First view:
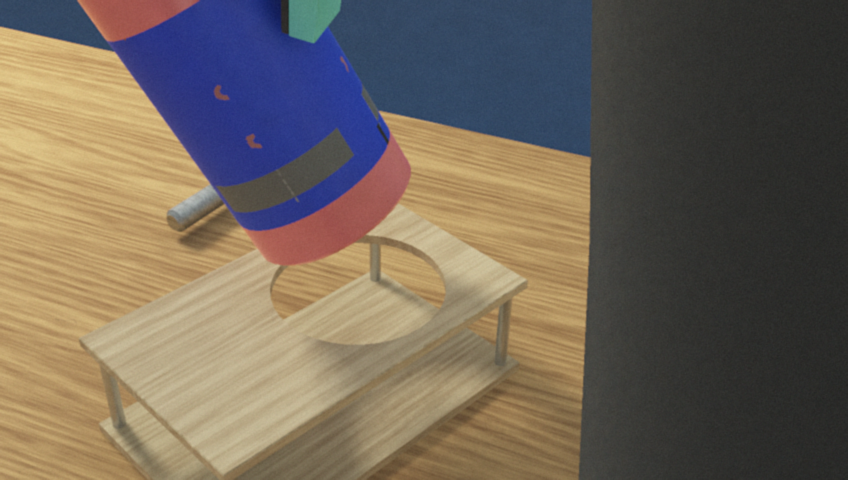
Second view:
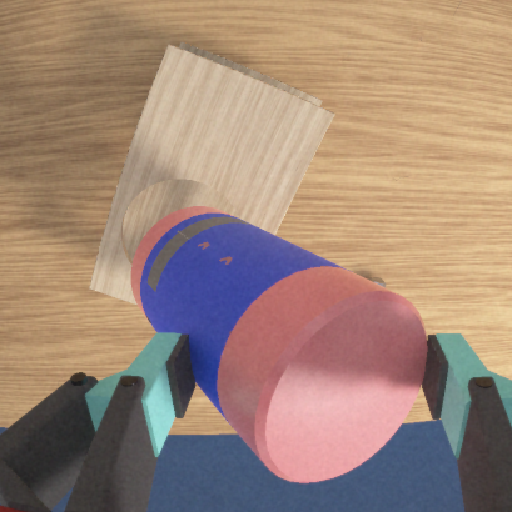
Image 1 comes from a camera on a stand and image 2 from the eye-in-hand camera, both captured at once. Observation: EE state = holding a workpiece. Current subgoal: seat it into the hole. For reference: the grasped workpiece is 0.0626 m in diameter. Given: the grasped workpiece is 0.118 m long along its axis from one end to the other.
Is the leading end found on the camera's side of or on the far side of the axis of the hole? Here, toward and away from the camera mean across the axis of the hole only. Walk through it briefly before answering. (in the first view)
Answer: The first view: leading end at x=337, y=211, hole at x=358, y=285
The second view: leading end at x=193, y=270, hole at x=181, y=238
Let g be the gap along the axis, d the offset away from the first view's camera, and s the offset to the right in the first view
s ≈ -6.8 mm
In the first view it looks 27.2 mm out along the axis: 0.78 g + 0.62 d + 0.01 s = 27.2
In the second view it looks 9.5 mm across the axis (right is positive): 0.71 d - 0.7 s = 9.5
Solving: g = 29.7 mm, d = 6.7 mm
Answer: far side

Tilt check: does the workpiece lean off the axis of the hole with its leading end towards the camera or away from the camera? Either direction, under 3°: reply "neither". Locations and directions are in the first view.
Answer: towards

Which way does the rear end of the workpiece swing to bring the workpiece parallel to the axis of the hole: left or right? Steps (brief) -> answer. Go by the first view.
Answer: Leading end at x=337, y=211
50 mm back along its center line: x=263, y=98
If it were straight, that would be at x=333, y=87
The difference has a component of 71.1 px left
At about 2.99 px/mm, that's 71.1 / 2.99 = 23.8 mm
Its rear end leans asin(23.8 / 50) = 28° that way, so its leading end points right
Answer: right
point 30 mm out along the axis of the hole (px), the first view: x=357, y=220
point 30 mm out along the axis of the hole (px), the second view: x=174, y=266
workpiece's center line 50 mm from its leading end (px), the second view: x=242, y=309
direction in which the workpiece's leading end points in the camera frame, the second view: [-0.59, -0.32, 0.75]
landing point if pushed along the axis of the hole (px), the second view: x=198, y=243
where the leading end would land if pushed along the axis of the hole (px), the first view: x=340, y=275

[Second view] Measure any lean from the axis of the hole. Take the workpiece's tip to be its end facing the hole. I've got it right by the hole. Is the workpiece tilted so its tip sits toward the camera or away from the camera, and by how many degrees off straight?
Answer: Tip away from the camera, 16°

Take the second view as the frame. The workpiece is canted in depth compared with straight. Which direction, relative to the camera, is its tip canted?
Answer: Away from the camera

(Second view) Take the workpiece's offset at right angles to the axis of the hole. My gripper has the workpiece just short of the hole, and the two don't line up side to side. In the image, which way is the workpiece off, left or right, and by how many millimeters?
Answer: Right, 9.5 mm

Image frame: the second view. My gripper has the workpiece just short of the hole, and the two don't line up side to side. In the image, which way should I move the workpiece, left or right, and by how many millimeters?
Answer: Left, 9.5 mm
